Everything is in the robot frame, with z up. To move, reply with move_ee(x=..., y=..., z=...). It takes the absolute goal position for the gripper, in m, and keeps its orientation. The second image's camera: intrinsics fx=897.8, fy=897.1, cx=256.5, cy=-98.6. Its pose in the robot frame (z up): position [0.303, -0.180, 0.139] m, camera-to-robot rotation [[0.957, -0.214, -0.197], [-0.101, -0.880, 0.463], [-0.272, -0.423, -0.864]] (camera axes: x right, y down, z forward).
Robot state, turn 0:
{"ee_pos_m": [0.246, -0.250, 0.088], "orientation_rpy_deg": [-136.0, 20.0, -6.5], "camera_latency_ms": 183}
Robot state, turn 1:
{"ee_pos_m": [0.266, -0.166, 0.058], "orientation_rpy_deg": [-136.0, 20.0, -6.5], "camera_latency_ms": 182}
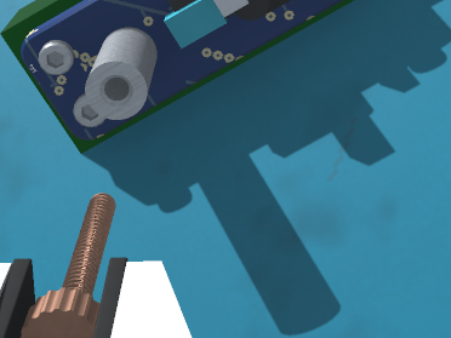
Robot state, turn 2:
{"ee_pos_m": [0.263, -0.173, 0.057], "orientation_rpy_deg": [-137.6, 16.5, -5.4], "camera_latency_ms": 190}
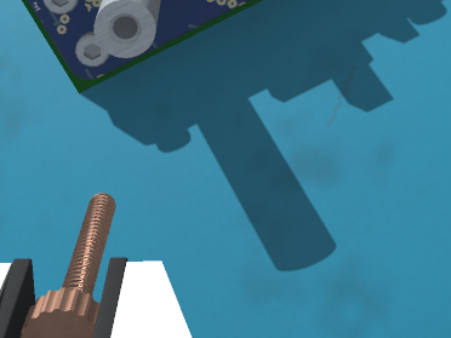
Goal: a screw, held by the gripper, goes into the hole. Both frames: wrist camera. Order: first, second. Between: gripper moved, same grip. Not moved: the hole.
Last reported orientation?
[-137.6, 16.5, -5.4]
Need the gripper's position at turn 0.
[0.246, -0.250, 0.088]
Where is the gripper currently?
[0.263, -0.173, 0.057]
